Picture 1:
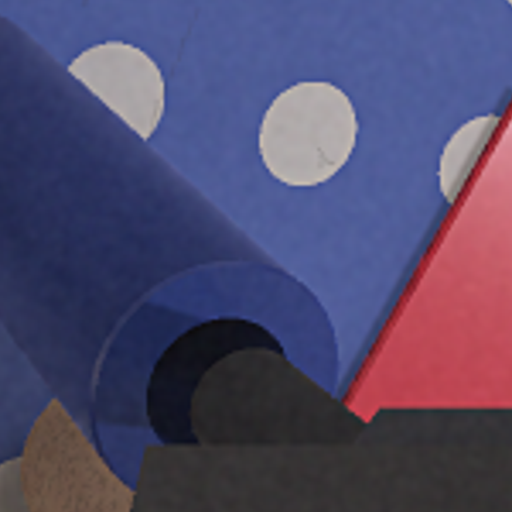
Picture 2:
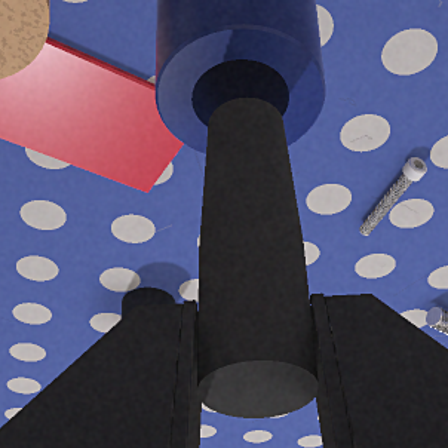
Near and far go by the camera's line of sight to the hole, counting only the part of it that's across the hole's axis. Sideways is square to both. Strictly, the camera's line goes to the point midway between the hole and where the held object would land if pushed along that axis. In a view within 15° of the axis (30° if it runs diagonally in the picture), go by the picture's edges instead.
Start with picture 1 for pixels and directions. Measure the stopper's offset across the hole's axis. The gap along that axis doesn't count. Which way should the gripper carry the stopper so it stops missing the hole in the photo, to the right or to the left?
It should carry it to the left.
